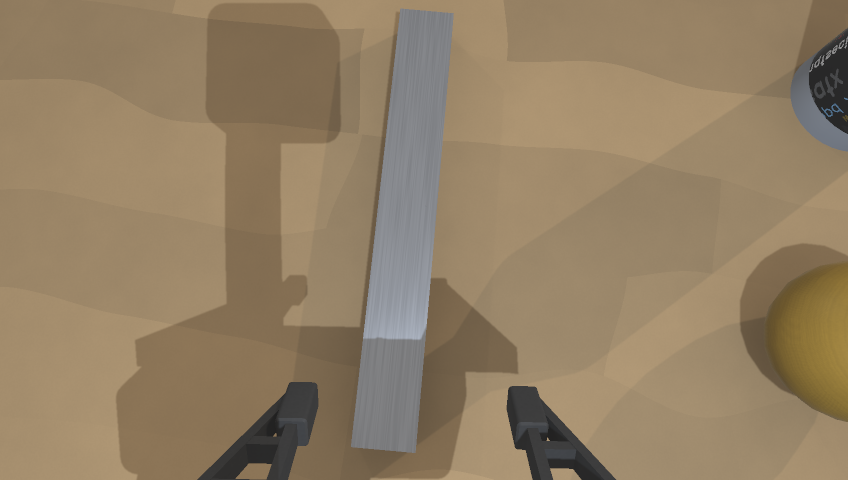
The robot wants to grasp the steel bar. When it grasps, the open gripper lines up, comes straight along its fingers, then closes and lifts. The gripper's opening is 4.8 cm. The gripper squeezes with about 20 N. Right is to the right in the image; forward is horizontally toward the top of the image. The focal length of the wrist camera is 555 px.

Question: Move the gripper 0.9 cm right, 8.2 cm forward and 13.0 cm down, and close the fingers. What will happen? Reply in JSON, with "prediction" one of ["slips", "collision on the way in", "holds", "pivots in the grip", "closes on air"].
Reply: {"prediction": "collision on the way in"}

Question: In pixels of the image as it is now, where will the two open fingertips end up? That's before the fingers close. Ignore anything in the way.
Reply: (384, 219) and (476, 221)

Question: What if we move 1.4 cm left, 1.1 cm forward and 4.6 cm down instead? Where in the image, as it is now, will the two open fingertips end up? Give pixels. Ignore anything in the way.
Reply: (301, 354) and (442, 357)

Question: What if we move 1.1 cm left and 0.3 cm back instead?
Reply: (275, 408) and (465, 411)

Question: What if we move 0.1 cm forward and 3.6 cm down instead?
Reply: (337, 386) and (488, 388)

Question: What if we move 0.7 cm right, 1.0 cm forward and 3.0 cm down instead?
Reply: (358, 356) and (512, 359)

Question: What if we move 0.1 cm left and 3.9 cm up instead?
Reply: (278, 402) and (535, 407)

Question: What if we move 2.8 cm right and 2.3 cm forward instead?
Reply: (429, 303) and (610, 307)

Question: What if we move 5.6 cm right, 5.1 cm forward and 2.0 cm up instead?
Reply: (547, 180) and (744, 184)

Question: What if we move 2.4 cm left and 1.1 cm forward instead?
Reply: (227, 349) and (413, 352)
